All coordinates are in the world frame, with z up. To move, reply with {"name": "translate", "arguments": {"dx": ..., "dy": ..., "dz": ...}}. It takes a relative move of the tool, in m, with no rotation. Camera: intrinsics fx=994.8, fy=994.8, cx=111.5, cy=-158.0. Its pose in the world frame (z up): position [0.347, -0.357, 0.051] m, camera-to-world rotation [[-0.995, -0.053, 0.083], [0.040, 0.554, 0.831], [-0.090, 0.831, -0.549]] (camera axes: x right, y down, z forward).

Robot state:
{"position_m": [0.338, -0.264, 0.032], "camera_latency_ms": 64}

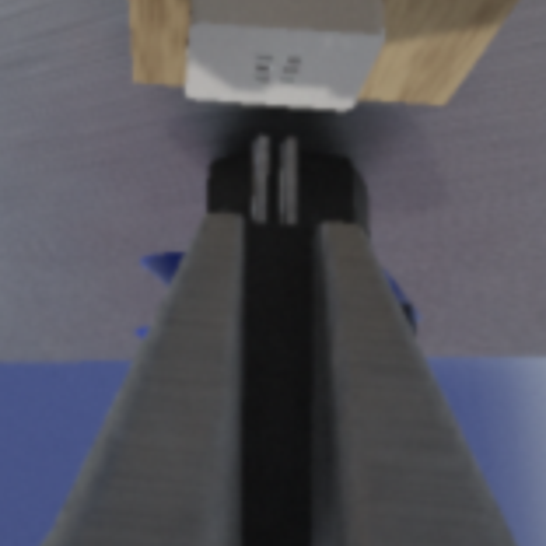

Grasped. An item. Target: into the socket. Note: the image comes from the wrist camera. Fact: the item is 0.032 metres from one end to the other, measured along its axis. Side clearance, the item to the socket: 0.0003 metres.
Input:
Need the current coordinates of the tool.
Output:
[0.338, -0.264, 0.032]

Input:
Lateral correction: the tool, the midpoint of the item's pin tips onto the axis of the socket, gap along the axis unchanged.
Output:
{"name": "translate", "arguments": {"dx": 0.000, "dy": -0.001, "dz": 0.000}}
